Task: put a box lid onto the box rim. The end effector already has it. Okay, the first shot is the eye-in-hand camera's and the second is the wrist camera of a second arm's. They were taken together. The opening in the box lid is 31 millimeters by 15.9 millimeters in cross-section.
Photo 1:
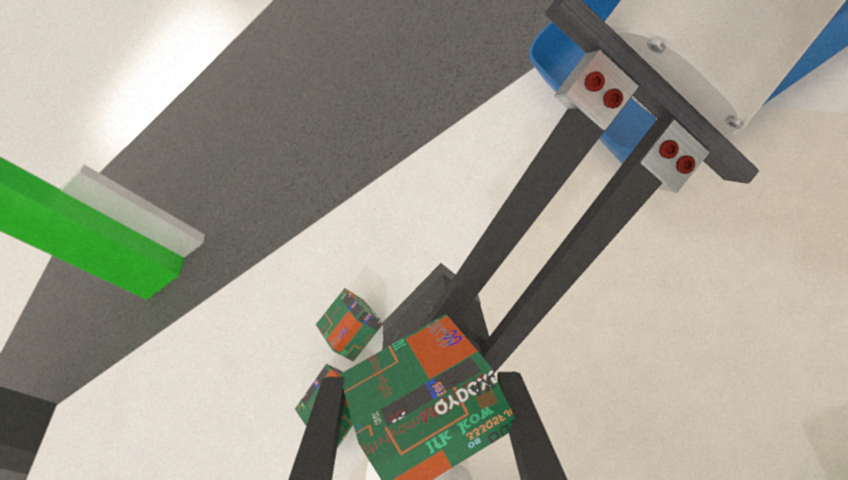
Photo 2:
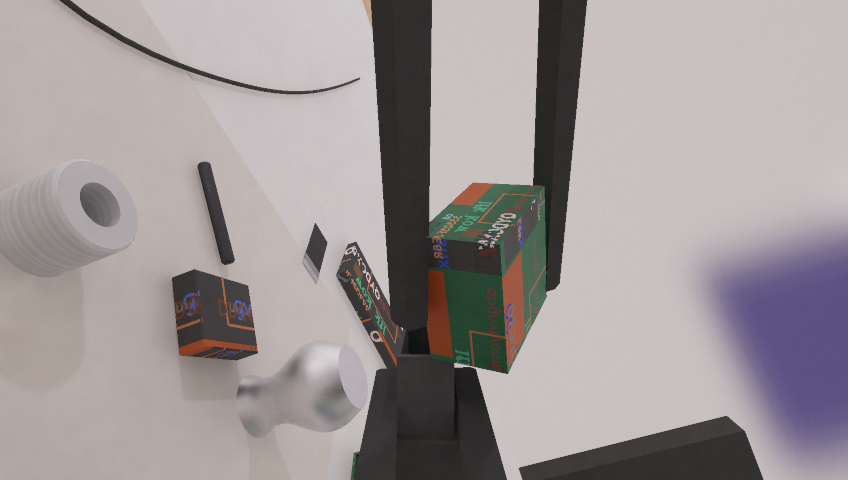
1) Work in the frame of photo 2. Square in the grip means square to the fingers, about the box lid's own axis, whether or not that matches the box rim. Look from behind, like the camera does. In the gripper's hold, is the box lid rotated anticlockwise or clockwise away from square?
It's rotated anticlockwise by 23.9 degrees.
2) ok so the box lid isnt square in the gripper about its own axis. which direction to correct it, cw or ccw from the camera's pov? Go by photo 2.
cw
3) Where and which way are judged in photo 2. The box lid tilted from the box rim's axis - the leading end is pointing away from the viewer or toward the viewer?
away
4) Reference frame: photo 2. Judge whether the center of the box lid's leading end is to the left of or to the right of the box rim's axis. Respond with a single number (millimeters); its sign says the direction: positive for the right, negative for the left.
+17.3
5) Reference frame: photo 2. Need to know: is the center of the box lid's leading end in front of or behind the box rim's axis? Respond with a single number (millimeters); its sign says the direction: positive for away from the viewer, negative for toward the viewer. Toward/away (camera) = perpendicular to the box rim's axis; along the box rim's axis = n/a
-4.2
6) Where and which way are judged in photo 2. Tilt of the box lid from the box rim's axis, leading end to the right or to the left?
right
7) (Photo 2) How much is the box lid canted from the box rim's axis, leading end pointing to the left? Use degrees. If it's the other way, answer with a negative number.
-5.7
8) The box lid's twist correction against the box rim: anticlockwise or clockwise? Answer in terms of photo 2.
The twist correction is anticlockwise.
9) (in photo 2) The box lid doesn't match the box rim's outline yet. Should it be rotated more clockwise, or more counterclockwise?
It should be rotated more counterclockwise.
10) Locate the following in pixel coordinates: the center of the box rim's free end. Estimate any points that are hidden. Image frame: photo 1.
(438, 399)
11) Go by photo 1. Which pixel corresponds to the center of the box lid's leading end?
(407, 369)
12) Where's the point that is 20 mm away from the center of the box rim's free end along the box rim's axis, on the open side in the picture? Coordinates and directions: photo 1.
(443, 446)
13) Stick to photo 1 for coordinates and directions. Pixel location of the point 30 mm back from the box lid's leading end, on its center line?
(438, 427)
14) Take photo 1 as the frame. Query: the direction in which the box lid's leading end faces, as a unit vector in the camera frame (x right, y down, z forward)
[-0.27, -0.24, 0.93]
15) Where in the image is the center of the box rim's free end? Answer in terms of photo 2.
(427, 335)
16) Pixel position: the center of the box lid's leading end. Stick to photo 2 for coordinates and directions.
(492, 326)
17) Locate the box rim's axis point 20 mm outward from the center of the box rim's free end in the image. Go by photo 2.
(428, 264)
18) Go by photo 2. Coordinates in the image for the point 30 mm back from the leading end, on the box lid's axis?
(485, 221)
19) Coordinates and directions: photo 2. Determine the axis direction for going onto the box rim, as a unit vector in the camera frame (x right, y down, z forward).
[0.00, 0.98, 0.19]
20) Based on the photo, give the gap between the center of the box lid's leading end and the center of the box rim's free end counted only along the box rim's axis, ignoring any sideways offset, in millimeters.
4.8 mm
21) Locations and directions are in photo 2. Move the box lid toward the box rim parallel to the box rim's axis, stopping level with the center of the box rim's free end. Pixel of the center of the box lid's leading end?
(492, 343)
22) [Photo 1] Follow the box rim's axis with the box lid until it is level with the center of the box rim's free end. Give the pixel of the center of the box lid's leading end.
(407, 359)
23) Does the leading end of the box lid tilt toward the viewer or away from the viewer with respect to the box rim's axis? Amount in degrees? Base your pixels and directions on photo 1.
away, 6.1 deg
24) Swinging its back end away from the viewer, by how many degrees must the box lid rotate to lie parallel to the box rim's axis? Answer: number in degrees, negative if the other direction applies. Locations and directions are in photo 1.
+6.1
